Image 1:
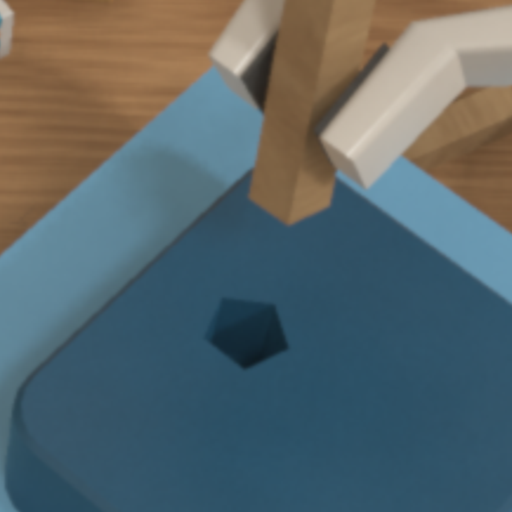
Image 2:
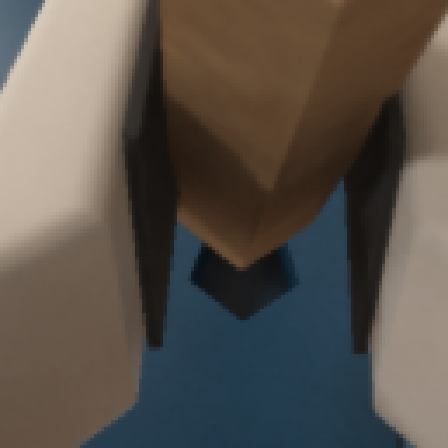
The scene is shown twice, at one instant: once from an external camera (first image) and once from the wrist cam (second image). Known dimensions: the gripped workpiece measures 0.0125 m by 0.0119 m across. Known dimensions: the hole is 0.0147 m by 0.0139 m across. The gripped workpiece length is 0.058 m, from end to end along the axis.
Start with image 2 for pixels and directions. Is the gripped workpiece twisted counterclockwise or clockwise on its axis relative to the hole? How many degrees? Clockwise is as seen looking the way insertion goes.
0 degrees
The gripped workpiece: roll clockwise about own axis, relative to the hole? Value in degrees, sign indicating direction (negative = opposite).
0
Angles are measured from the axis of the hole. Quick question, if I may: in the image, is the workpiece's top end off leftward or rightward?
It is off 3° rightward.
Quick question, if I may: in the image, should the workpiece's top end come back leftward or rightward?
It should come back 3° leftward.
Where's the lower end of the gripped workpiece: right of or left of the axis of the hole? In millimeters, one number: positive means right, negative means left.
-0.6
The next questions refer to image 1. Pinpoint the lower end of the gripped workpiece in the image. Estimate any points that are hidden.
(288, 194)
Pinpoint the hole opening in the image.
(246, 331)
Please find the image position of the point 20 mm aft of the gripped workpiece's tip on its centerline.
(304, 115)
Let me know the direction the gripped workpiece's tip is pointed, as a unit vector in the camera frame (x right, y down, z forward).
[0.00, 0.63, 0.78]
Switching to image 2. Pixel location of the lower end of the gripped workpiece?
(243, 201)
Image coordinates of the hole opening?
(244, 264)
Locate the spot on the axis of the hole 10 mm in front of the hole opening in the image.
(245, 252)
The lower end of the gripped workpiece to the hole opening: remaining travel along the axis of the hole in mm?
41.0 mm
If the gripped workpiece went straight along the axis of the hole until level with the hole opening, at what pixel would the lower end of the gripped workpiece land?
(240, 268)
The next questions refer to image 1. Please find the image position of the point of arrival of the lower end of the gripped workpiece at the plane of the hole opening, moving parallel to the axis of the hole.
(251, 331)
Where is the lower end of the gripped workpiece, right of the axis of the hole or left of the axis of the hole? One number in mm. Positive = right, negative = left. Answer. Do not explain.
0.7
